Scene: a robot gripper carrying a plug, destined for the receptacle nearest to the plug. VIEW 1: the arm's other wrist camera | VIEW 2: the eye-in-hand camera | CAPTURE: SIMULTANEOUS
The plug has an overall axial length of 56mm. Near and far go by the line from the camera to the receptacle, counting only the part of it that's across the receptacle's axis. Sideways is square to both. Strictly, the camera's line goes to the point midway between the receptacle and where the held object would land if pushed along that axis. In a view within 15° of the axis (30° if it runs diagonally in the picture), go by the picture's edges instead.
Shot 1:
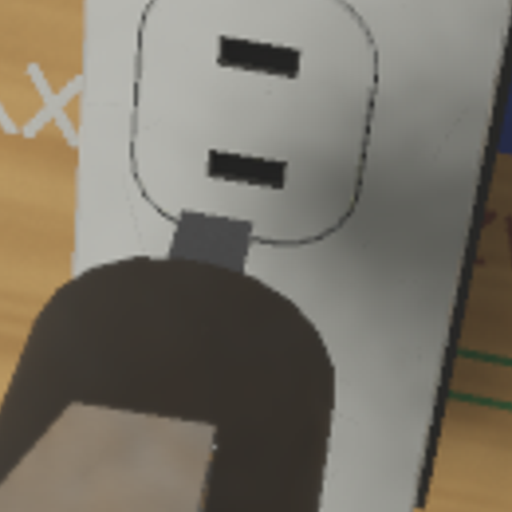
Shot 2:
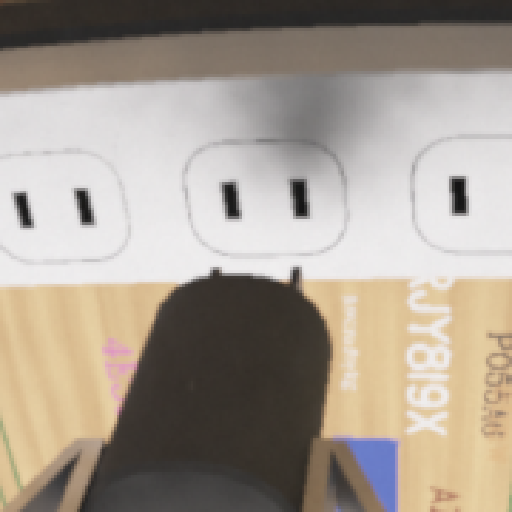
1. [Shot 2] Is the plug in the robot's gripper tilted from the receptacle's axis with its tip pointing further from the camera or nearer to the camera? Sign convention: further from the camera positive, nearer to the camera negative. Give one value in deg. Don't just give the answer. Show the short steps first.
Tip at [258, 282]
30 mm back along its center line: [227, 402]
If it were straight, that would be at [223, 402]
The difference has a component of 1.5 px nearer to the camera
At about 5.64 px/mm, that's 1.5 / 5.64 = 0.3 mm
Its tail end leans asin(0.3 / 30) = 1° that way, so its tip points further from the camera
Answer: 1
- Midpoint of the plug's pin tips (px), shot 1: [210, 280]
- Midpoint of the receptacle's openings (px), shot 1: [252, 114]
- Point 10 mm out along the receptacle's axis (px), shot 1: [240, 160]
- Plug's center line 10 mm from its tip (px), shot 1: [194, 343]
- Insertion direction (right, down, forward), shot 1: [-0.02, -0.59, 0.81]
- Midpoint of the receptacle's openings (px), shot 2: [265, 200]
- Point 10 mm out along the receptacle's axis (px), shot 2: [255, 227]
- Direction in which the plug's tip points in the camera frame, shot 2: [-0.02, -0.61, 0.80]
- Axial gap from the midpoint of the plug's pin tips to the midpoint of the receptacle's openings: 27.2 mm
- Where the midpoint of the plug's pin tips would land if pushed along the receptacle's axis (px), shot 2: [283, 200]
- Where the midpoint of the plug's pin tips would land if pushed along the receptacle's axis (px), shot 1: [247, 143]
